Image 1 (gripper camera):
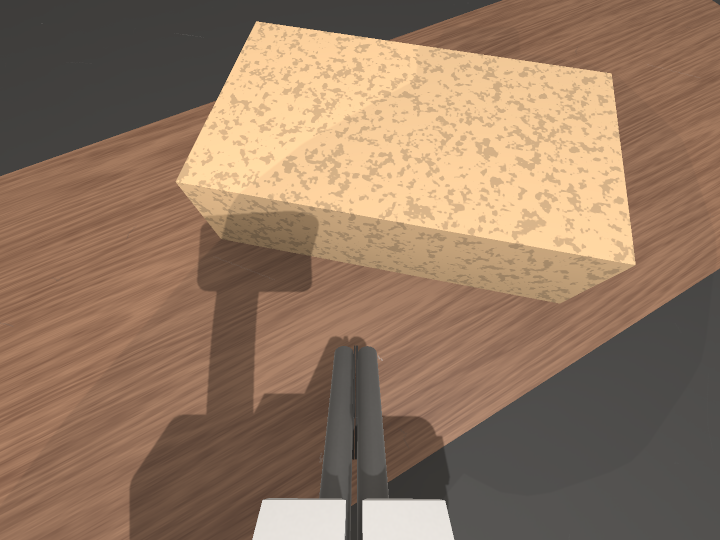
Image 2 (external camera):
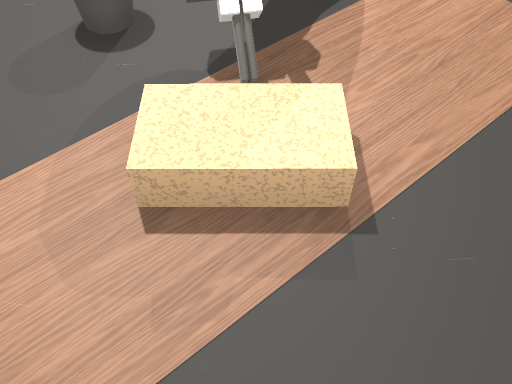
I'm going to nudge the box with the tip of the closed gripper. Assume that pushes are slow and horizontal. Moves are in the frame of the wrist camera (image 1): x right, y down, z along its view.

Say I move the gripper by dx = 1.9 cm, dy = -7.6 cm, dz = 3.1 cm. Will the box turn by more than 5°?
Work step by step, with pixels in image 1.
The push goes from (355, 363) to (395, 188).
In image 1, it goes mostly up.
The center of mass is at (405, 160). Projected to the push's height, it's at (402, 175).
The push's line passes through the center of mass.
Pushing up, through the center of mass, slides it with almost no turn.
Answer: No.

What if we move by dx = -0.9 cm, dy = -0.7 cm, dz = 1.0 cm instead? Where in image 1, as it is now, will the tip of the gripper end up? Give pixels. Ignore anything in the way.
(334, 340)
